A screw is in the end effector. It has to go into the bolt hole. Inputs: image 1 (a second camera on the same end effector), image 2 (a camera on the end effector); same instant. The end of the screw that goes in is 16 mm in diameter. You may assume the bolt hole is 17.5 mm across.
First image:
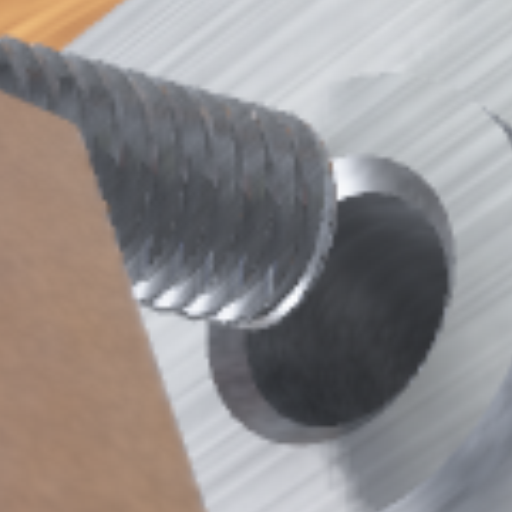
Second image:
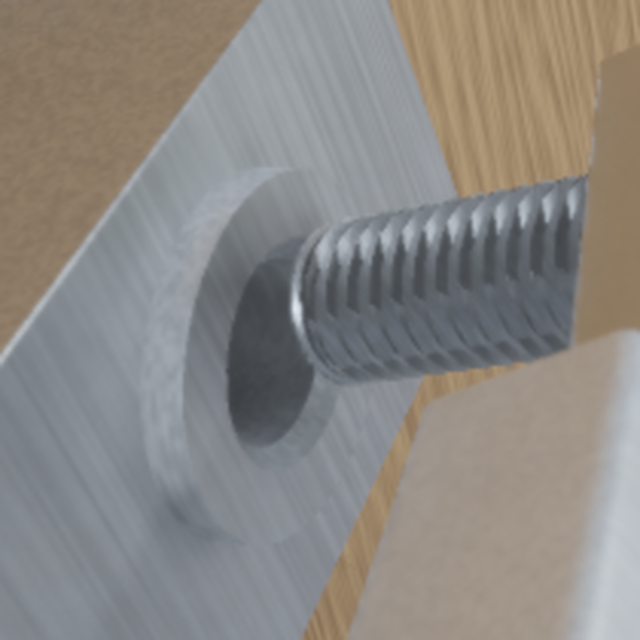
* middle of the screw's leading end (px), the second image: [342, 302]
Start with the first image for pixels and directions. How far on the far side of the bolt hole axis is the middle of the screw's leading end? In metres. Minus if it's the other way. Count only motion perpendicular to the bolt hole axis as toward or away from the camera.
0.005
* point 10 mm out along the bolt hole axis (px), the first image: [237, 242]
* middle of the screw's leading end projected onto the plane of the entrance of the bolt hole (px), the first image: [297, 239]
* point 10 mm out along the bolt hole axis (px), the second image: [386, 357]
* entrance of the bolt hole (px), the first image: [326, 297]
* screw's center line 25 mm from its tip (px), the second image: [555, 268]
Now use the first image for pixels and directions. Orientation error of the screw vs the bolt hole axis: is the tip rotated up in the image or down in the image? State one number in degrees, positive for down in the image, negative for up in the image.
-14.6
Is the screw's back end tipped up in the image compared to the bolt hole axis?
no
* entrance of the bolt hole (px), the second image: [291, 352]
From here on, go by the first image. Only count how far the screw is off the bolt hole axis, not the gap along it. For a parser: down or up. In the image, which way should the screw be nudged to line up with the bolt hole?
down
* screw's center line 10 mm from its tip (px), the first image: [157, 194]
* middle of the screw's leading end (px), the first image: [271, 222]
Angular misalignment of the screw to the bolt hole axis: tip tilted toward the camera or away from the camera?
toward
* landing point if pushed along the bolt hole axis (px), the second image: [314, 301]
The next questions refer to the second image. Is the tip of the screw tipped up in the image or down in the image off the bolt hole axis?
down
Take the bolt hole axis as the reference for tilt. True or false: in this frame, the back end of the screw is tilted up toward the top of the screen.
True
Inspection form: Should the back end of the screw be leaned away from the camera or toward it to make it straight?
The back end should be leaned 13.4° away from the camera.
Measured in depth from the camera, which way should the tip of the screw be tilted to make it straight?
Toward the camera
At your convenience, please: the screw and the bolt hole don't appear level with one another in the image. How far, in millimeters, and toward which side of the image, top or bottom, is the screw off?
Toward the top, 5 mm
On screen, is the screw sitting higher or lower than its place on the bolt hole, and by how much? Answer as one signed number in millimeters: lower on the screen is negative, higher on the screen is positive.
+5 mm
